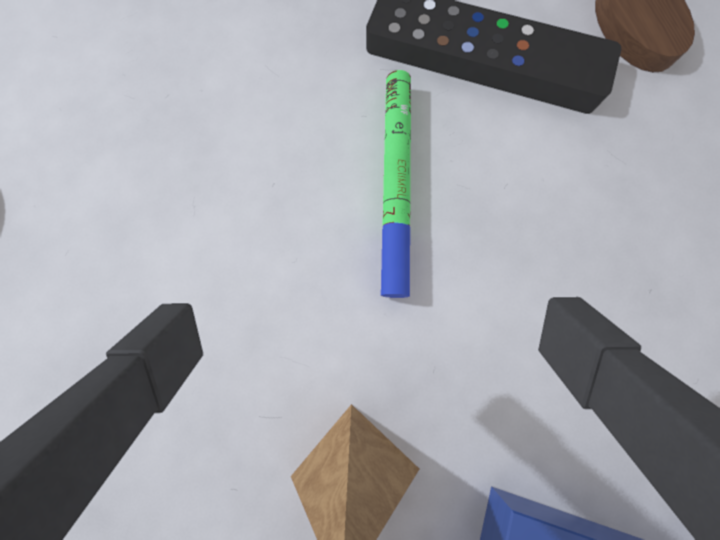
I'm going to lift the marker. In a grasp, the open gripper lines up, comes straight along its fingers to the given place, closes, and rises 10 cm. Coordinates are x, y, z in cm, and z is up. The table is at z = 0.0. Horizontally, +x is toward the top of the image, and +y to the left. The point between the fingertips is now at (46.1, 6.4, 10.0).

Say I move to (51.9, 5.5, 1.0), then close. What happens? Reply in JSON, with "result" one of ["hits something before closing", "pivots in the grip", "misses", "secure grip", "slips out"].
{"result": "secure grip"}
